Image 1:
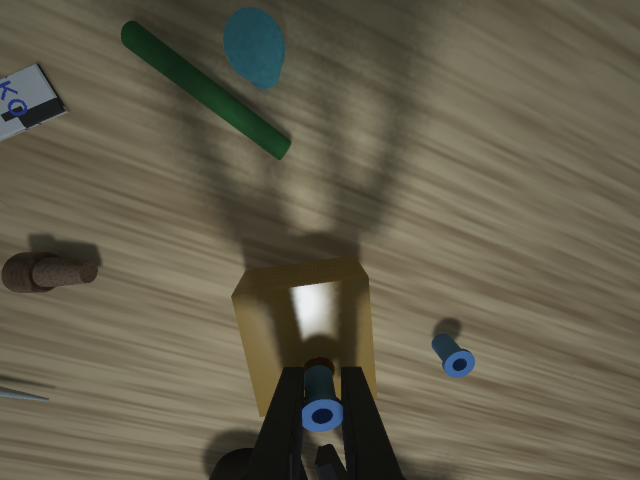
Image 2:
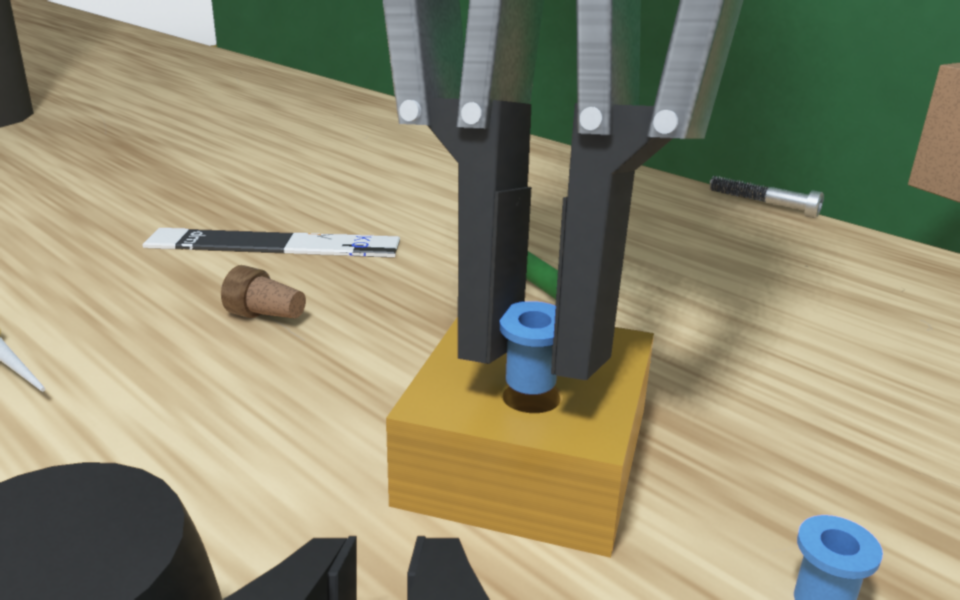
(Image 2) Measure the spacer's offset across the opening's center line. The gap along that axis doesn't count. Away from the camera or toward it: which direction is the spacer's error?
Away from the camera.

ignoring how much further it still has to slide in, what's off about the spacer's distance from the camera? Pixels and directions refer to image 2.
it's too far

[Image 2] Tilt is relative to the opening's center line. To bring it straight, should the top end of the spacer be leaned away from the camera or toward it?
Lean it 4 degrees away from the camera.
